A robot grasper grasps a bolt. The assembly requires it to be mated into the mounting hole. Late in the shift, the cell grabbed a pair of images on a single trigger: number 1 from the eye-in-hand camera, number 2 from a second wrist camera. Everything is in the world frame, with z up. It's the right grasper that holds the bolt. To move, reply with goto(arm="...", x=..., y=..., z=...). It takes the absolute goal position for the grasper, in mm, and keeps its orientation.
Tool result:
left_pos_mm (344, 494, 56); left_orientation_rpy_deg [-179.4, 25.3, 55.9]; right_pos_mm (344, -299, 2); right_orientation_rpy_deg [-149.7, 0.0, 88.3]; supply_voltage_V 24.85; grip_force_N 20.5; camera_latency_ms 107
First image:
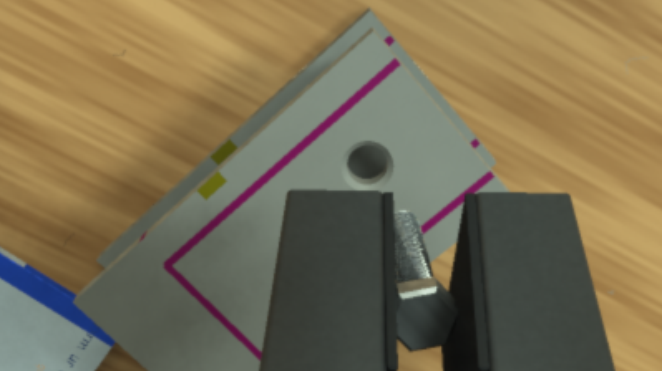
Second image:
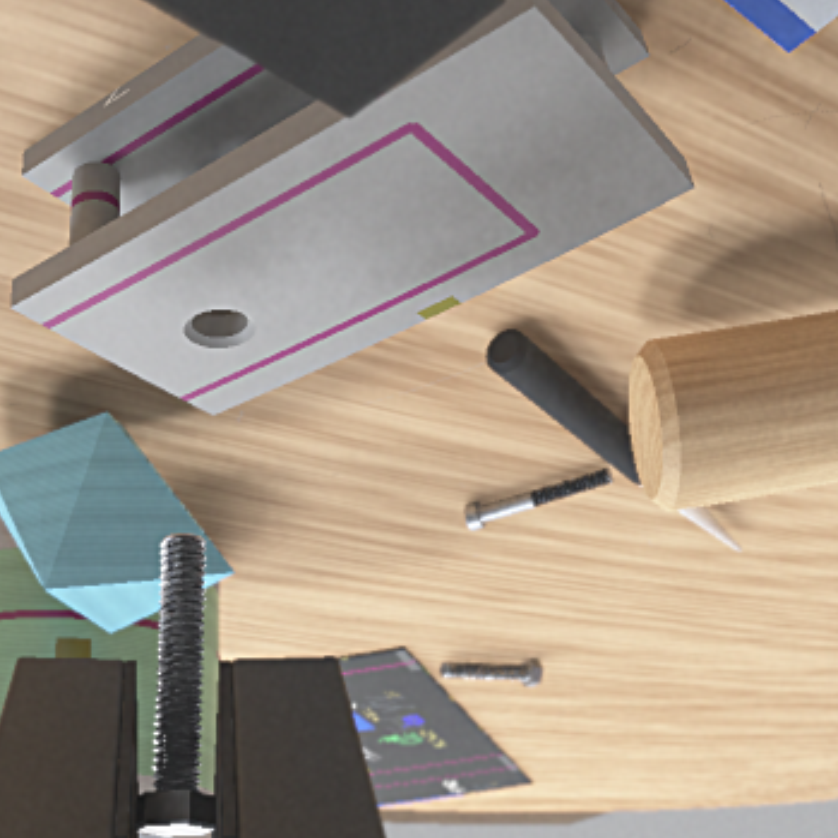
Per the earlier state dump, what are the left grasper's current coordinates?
(344, 494, 56)
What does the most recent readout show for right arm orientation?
[-149.7, 0.0, 88.3]
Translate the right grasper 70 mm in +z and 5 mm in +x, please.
goto(arm="right", x=349, y=-299, z=72)
